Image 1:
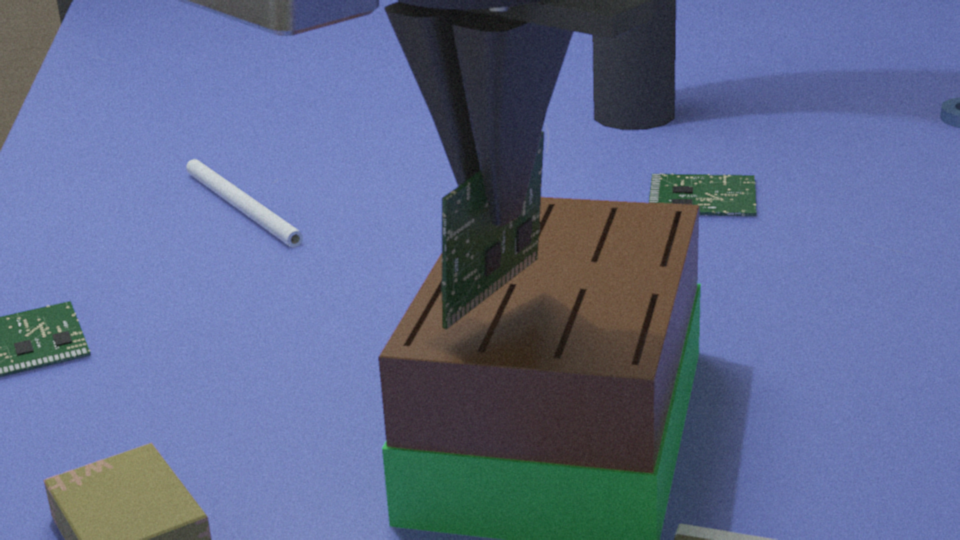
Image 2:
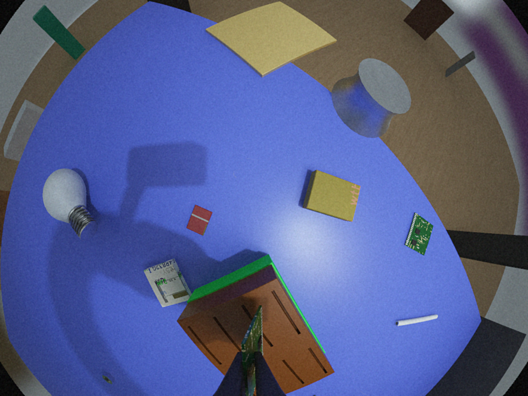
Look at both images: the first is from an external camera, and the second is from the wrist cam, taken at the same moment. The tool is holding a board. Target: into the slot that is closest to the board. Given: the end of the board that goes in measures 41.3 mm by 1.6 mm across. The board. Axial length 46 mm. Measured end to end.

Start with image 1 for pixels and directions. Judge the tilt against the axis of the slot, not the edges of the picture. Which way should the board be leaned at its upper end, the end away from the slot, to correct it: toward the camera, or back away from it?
Back away from it

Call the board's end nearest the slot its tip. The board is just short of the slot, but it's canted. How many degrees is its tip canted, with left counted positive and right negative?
+3°

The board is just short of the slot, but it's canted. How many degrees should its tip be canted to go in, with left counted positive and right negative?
-3°

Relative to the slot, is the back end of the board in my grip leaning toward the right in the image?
Yes

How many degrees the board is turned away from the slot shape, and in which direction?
27° clockwise

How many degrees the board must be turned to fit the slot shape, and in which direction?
27° counterclockwise

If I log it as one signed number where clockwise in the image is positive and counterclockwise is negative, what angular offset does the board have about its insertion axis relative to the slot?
27°

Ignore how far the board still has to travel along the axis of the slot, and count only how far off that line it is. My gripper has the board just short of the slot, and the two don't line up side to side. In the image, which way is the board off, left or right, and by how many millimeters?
Left, 1.6 mm

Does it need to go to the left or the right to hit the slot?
right

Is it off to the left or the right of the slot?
left
